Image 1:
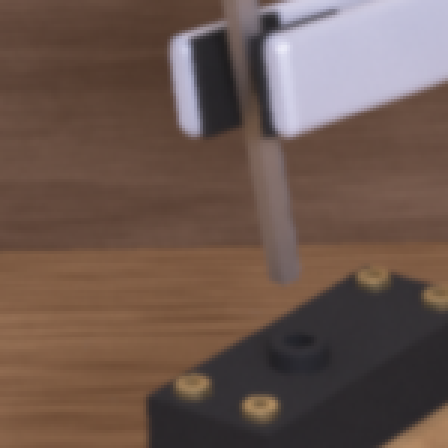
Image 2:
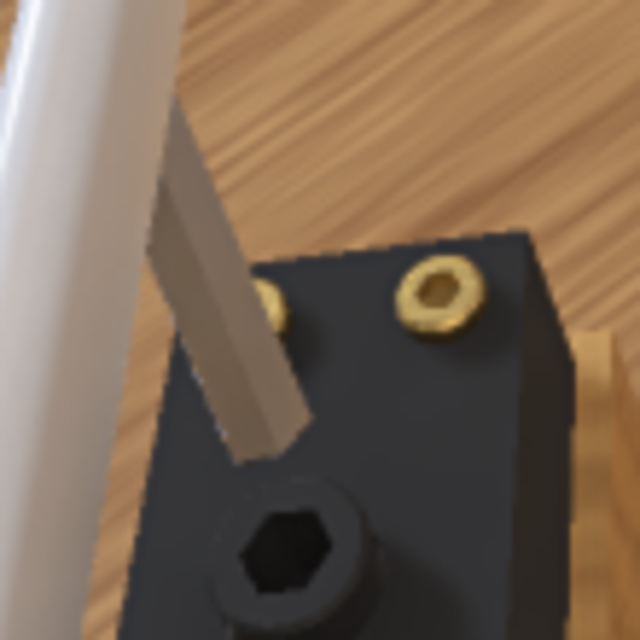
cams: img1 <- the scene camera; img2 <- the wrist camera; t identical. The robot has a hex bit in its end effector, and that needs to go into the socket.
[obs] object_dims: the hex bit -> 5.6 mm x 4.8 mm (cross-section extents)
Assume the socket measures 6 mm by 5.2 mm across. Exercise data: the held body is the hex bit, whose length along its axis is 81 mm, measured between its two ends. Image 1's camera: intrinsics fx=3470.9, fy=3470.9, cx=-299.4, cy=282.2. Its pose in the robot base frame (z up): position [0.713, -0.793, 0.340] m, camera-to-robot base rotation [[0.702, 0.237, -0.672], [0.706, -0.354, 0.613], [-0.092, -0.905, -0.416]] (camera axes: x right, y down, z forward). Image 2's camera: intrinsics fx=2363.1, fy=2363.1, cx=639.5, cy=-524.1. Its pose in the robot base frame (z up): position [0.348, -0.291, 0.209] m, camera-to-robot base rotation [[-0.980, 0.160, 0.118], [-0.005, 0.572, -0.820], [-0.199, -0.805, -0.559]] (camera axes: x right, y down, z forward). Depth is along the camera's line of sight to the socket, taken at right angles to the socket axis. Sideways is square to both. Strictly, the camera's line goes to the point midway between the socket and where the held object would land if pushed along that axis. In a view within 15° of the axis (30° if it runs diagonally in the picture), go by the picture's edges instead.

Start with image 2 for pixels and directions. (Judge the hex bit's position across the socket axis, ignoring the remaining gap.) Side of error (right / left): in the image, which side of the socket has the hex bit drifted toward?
Right

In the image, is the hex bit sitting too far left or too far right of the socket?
Right

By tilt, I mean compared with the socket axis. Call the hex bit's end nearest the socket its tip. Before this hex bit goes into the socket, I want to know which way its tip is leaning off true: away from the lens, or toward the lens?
Toward the lens

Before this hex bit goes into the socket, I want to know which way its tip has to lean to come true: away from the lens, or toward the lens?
Away from the lens

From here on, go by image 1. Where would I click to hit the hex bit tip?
[284, 275]

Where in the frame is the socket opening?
[298, 340]

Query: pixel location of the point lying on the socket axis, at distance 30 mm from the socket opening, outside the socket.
[294, 175]

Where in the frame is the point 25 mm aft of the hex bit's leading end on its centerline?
[266, 166]

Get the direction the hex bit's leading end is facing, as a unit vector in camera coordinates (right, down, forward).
[0.23, 0.70, 0.68]

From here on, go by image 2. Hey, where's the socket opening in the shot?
[286, 551]

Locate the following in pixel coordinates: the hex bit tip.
[269, 434]

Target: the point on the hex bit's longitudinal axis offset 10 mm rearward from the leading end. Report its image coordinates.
[208, 289]

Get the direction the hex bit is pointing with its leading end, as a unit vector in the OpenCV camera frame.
[0.31, 0.92, 0.24]

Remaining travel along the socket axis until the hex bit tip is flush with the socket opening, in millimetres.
11.5 mm

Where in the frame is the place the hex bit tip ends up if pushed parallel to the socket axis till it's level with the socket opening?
[324, 545]

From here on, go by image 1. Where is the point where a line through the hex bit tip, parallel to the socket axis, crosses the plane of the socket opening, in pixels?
[286, 337]
